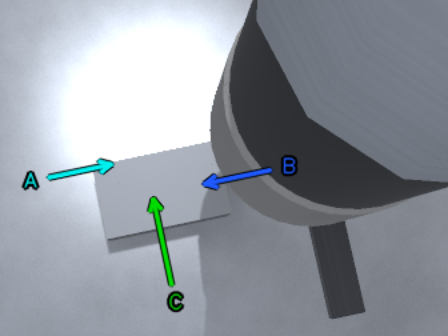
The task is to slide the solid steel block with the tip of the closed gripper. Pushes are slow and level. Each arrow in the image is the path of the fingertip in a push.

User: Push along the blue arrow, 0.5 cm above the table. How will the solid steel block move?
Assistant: It slides along with almost no turn.
